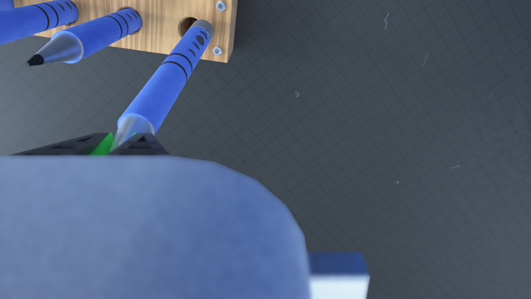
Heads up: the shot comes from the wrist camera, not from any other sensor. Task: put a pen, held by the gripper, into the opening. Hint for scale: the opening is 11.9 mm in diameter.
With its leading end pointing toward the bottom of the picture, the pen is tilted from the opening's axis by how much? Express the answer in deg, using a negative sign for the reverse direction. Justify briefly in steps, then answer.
Leading end at (203, 30)
50 mm back along its center line: (173, 74)
If it were straight, that would be at (181, 53)
The difference has a component of 21.9 px toward the bottom of the picture
At about 2.71 px/mm, that's 21.9 / 2.71 = 8.1 mm
Its back end leans asin(8.1 / 50) = 9° that way, so its leading end points toward the top of the picture
Answer: -9

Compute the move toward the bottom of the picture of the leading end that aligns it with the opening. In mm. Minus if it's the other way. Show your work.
Leading end at (203, 30), opening at (191, 30)
Gap along the axis ≈ 3.8 mm
Pushed straight in, it lands at (204, 29)
Its miss has a component of 1.0 px toward the top of the picture
Scale that way ≈ 2.12 px/mm
Offset = 1.0 / 2.12 = 0.5 mm
Answer: +0.5

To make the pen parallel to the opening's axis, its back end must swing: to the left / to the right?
right

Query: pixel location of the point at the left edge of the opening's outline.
(179, 30)

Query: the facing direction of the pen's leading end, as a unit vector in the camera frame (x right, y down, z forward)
[0.08, -0.59, 0.80]
